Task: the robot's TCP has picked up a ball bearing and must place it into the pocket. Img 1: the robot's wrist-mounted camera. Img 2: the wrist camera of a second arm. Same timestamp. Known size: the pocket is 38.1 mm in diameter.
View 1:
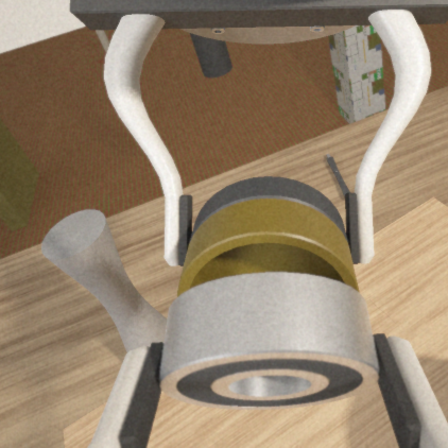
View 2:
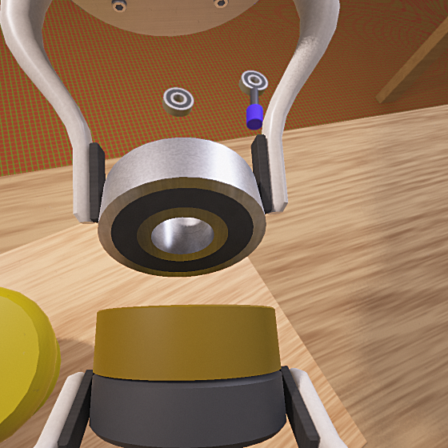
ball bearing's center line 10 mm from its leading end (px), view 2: x=180, y=204
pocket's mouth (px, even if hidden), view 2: x=186, y=310
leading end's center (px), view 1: x=268, y=316
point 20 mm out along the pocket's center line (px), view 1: x=267, y=386

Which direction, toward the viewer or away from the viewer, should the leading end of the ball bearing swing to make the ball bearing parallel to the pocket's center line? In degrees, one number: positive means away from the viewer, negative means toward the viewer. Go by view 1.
+20

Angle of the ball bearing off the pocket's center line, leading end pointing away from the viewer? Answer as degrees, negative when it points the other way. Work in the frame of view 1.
-20
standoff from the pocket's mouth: 15.3 mm
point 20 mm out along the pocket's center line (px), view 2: x=184, y=234

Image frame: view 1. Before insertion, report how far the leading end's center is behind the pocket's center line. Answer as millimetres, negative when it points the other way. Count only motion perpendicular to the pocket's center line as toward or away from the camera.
-14.0

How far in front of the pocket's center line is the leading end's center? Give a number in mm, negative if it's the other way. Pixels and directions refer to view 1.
+14.0
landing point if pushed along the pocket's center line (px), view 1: x=268, y=260
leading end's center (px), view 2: x=182, y=237
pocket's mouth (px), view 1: x=268, y=304
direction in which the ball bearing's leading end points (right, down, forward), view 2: [0.05, 0.78, -0.63]
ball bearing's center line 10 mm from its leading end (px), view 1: x=269, y=374

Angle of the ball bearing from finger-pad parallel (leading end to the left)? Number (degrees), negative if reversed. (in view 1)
0

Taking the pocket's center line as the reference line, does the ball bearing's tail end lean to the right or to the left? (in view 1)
right

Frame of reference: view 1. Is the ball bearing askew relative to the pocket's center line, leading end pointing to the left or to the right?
left
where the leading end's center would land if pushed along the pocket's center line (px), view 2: x=183, y=307
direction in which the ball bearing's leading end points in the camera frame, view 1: [-0.04, -0.73, 0.68]

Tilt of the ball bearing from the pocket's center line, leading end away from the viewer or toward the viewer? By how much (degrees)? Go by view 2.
toward, 20°

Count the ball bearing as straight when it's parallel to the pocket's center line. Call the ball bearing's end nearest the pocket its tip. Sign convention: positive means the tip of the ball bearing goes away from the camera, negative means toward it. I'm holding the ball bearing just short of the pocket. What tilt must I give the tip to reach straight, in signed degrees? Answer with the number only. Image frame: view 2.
20
